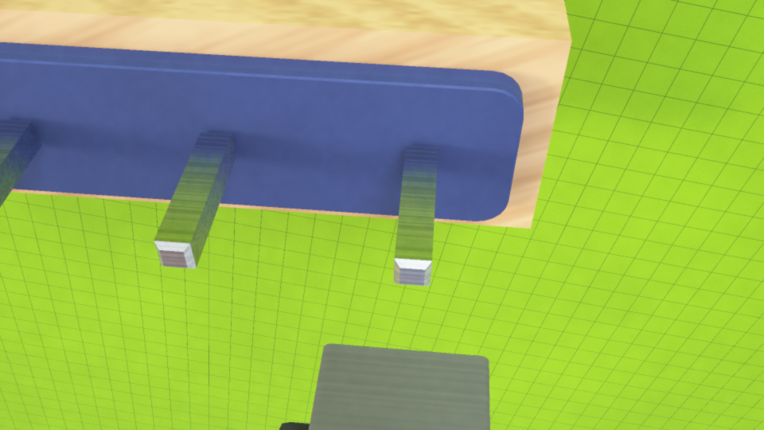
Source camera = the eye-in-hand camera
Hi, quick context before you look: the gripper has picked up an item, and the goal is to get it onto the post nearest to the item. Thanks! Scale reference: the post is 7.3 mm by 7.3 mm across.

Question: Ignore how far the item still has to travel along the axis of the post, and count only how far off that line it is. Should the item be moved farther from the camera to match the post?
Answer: Yes
